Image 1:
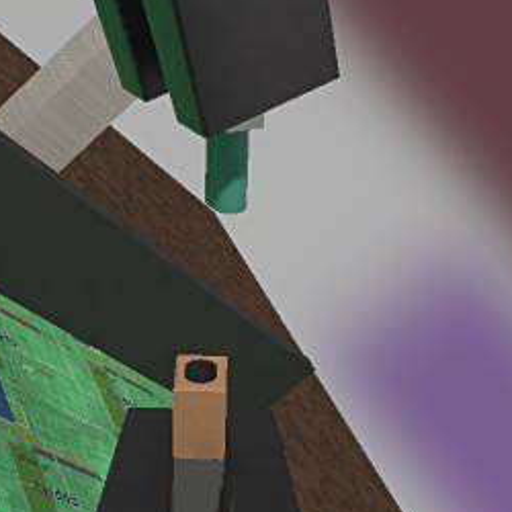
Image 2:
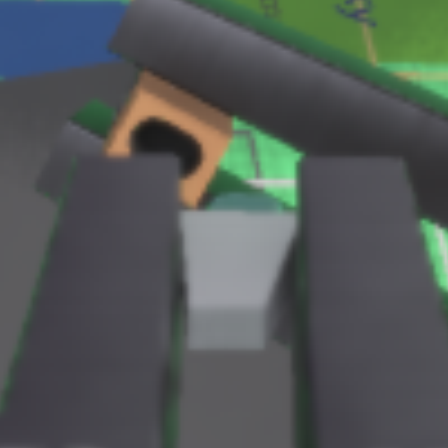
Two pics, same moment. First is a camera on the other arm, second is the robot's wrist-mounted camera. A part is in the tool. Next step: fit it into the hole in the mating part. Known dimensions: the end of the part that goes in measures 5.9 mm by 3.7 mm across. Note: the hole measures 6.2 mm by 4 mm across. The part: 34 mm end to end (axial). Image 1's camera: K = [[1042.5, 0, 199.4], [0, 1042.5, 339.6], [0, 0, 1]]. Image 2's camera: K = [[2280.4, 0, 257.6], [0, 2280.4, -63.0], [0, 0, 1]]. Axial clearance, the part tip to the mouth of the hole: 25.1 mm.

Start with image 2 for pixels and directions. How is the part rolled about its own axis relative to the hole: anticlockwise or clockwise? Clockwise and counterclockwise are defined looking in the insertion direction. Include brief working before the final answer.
Across its tip, its midline runs from (204, 217) to (285, 219)
Matched to the hole, that would run from (209, 198) to (280, 238)
So it's rolled about 28° anticlockwise
=> anticlockwise

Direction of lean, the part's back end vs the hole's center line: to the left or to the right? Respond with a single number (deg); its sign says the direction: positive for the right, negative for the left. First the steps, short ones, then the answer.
Tip at (245, 218)
30 mm back along its center line: (229, 313)
If it were straight, that would be at (245, 322)
The difference has a component of 16.4 px to the left
At about 16.99 px/mm, that's 16.4 / 16.99 = 1.0 mm
Its back end leans asin(1.0 / 30) = 2° that way, so its tip points to the right
=> -2

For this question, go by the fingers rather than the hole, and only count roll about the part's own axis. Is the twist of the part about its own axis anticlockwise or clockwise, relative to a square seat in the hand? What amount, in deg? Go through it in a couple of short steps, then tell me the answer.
Across its tip, its midline runs from (204, 217) to (285, 219)
Square in the fingers, that would run from (204, 217) to (285, 219)
So it's rolled about 0°
=> 0 degrees

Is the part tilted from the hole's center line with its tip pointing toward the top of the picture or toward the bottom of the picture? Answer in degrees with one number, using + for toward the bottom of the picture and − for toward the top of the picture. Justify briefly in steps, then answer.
Tip at (245, 218)
30 mm back along its center line: (229, 313)
If it were straight, that would be at (245, 322)
The difference has a component of 9.5 px toward the top of the picture
At about 16.71 px/mm, that's 9.5 / 16.71 = 0.6 mm
Its back end leans asin(0.6 / 30) = 1° that way, so its tip points toward the bottom of the picture
=> 1

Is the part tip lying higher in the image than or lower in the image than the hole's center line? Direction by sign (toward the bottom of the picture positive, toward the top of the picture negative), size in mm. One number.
0.7

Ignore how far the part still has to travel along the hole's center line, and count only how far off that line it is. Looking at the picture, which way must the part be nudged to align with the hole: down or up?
Up

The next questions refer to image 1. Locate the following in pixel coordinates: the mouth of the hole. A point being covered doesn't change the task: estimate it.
(201, 371)

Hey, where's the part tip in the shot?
(225, 206)

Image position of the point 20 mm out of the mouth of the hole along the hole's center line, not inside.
(203, 227)

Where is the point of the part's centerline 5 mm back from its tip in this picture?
(226, 163)

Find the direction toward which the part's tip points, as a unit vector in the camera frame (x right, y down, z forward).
[-0.02, 0.90, 0.44]

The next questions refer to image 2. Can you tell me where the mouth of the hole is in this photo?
(165, 148)

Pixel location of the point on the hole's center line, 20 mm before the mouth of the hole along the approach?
(156, 195)

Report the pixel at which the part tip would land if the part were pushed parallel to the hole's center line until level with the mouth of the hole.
(245, 156)

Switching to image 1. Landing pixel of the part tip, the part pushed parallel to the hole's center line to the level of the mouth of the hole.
(220, 395)

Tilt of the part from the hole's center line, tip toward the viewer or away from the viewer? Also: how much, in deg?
2 degrees toward

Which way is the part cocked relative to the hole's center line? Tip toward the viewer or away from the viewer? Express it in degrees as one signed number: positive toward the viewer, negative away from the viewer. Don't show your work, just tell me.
2

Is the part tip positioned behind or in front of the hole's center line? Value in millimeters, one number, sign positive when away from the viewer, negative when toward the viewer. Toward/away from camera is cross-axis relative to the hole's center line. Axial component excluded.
-6.1
